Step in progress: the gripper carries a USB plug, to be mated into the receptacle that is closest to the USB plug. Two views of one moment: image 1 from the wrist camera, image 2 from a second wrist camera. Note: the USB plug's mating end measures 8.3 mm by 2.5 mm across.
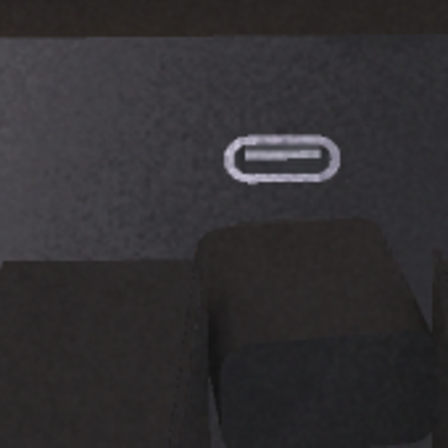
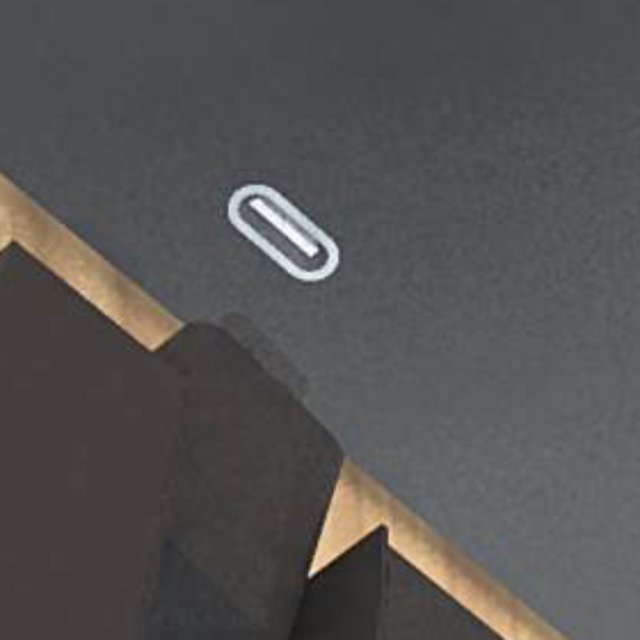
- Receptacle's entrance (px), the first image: (282, 158)
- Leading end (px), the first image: (278, 232)
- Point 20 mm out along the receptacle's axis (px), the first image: (277, 274)
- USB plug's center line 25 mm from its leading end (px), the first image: (327, 383)
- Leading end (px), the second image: (265, 354)
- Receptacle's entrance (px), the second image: (283, 232)
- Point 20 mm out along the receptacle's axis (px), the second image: (270, 389)
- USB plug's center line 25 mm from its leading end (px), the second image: (167, 592)
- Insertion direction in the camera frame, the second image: [-0.03, -0.40, 0.92]
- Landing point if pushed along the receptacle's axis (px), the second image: (275, 239)
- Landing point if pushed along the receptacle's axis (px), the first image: (282, 149)
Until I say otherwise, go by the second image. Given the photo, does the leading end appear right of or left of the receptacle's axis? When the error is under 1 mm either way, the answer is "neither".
neither
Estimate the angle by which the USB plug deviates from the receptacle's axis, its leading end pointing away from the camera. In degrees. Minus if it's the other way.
2
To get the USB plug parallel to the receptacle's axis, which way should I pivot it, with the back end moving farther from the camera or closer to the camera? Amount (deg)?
Farther, 2°
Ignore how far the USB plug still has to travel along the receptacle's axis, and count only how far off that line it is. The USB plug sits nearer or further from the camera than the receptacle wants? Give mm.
Further, 0.7 mm.
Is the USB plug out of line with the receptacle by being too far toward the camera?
No
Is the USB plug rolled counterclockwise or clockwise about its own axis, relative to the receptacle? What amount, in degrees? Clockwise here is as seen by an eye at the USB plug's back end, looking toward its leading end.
0°
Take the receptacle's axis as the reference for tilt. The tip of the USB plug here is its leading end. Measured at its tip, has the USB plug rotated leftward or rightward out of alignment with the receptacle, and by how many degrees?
Rightward, 10°
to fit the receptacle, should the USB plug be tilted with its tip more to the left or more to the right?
left
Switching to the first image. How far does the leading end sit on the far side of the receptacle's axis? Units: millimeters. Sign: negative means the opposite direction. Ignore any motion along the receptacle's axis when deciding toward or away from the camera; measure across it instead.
-0.9
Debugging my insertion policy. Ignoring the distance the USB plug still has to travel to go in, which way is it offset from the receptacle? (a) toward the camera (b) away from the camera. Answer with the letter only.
a
